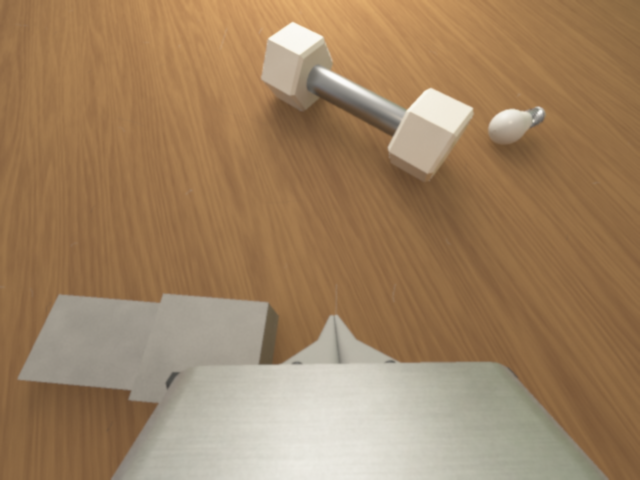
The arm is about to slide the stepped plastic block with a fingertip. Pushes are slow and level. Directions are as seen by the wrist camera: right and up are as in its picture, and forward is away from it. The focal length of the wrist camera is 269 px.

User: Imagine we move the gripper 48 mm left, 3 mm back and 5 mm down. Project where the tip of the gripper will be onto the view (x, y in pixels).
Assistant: (247, 333)

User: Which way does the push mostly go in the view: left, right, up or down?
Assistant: left

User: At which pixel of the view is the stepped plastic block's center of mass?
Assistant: (185, 347)

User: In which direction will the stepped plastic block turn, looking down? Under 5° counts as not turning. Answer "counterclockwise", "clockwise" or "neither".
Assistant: neither

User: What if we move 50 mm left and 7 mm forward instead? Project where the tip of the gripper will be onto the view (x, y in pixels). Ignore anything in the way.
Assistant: (248, 318)

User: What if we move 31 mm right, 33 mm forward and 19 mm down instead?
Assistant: (375, 335)

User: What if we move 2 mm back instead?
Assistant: (333, 323)

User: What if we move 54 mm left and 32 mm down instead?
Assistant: (237, 379)
